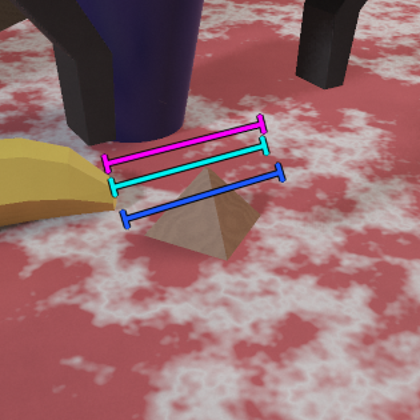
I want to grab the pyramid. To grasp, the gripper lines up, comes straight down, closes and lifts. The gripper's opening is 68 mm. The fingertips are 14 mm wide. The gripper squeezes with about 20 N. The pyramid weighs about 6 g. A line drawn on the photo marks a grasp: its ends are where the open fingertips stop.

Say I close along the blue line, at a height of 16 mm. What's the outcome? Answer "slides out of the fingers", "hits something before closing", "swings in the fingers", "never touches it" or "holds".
slides out of the fingers
